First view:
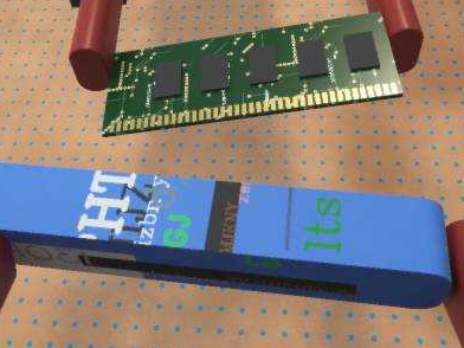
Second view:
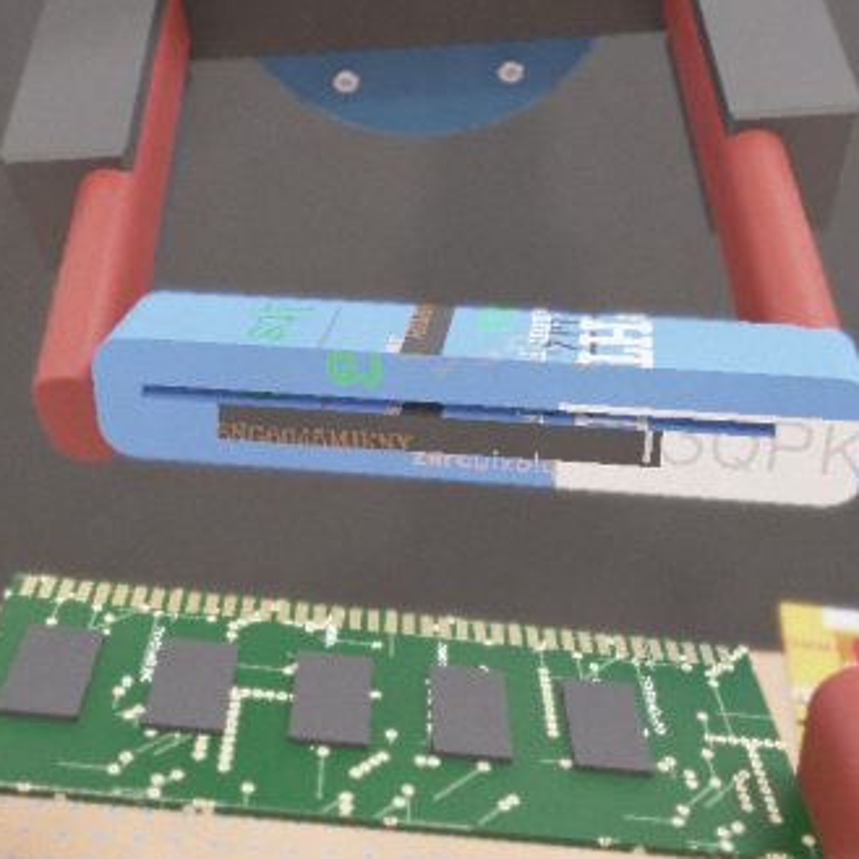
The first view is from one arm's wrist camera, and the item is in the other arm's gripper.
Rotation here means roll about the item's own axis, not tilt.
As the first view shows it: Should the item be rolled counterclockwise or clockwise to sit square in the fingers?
clockwise
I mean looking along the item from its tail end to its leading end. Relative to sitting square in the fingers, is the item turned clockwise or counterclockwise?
clockwise
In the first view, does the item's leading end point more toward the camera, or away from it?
toward
